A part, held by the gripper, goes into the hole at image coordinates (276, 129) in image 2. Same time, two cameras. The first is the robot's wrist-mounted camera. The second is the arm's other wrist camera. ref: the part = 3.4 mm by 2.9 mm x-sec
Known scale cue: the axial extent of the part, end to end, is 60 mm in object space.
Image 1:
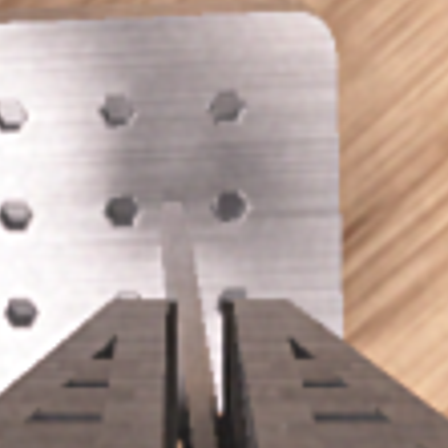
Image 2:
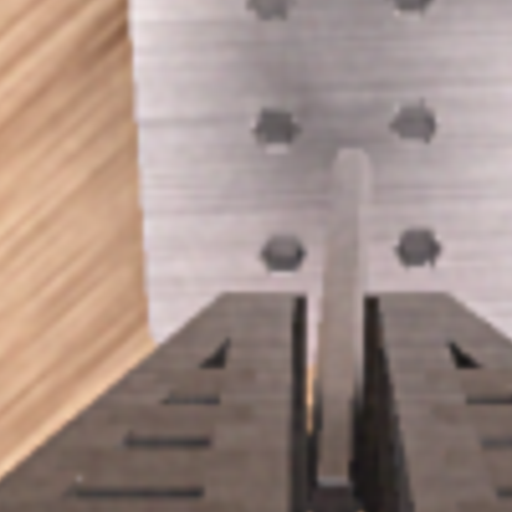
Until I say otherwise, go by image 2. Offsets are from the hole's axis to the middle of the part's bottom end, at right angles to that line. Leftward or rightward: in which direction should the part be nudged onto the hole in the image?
Leftward
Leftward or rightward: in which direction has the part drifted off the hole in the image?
Rightward
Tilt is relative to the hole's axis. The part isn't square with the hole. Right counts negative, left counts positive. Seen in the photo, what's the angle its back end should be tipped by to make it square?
-3°
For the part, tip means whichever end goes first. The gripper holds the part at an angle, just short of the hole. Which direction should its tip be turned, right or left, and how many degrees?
Left, 3 degrees
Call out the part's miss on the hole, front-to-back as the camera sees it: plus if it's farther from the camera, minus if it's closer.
+1 mm
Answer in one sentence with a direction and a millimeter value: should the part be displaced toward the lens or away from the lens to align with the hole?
It should be displaced 1 mm toward the lens.
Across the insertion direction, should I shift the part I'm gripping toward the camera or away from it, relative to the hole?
I should shift it toward the camera.
